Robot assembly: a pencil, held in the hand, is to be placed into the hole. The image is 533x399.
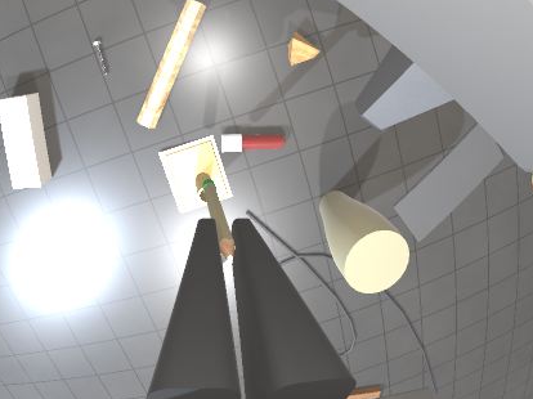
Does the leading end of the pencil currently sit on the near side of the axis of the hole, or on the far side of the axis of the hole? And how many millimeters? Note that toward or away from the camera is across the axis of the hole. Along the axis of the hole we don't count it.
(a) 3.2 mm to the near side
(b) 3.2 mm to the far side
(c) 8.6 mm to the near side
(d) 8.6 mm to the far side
c
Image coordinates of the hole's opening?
(206, 195)
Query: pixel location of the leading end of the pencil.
(208, 184)
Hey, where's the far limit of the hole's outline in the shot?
(208, 201)
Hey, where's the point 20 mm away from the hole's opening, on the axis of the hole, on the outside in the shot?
(209, 206)
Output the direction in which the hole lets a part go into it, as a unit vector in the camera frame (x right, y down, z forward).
[0.00, -0.20, 0.98]
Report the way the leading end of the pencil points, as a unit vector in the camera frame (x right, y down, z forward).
[0.00, -0.20, 0.98]
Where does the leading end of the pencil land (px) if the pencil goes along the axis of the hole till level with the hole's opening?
(207, 181)
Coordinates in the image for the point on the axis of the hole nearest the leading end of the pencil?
(207, 199)
